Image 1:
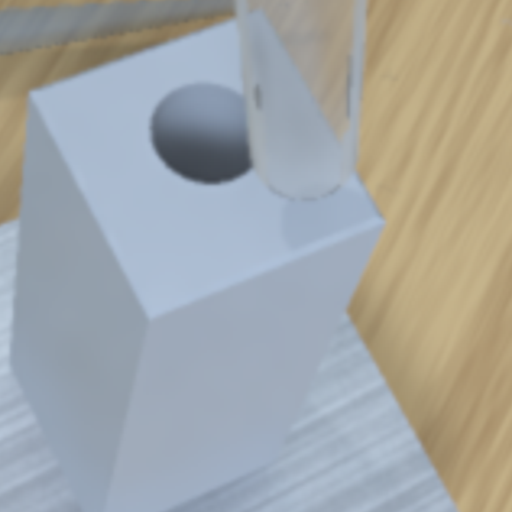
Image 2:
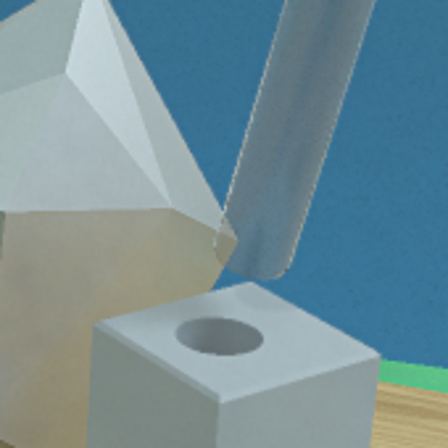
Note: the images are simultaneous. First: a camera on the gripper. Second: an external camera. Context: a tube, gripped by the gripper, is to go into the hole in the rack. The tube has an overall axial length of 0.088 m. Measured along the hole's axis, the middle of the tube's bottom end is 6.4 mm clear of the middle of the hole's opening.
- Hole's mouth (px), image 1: (207, 133)
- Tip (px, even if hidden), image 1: (304, 152)
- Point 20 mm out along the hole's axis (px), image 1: (237, 11)
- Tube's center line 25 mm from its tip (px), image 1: (301, 31)
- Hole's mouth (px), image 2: (219, 336)
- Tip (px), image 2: (250, 259)
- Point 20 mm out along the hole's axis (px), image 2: (232, 178)
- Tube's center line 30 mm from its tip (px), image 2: (318, 39)
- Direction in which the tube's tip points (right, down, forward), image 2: [-0.22, 0.77, 0.59]
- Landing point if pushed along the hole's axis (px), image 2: (245, 308)
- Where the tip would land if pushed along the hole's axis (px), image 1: (292, 187)
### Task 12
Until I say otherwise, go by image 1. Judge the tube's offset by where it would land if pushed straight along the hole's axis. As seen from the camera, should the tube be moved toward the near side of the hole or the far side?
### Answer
far
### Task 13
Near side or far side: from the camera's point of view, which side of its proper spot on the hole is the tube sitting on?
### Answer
Near side
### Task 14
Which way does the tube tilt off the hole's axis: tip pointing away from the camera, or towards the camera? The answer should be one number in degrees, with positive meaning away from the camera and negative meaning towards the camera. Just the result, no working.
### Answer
10
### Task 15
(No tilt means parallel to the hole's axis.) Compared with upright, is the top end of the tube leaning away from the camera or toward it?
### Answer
toward
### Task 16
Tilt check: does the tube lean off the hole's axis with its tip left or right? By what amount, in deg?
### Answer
Right, 8 degrees
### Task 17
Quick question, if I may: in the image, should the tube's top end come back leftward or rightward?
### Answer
It should come back 8° rightward.
